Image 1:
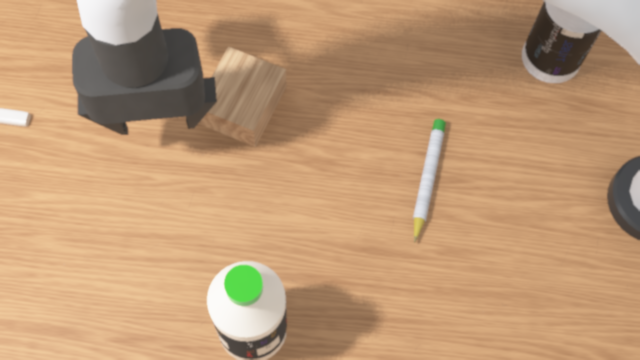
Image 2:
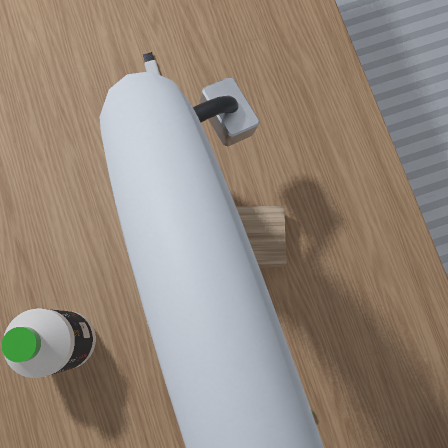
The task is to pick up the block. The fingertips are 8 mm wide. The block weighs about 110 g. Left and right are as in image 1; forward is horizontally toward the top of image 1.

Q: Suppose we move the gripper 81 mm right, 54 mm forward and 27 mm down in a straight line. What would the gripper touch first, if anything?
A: The block
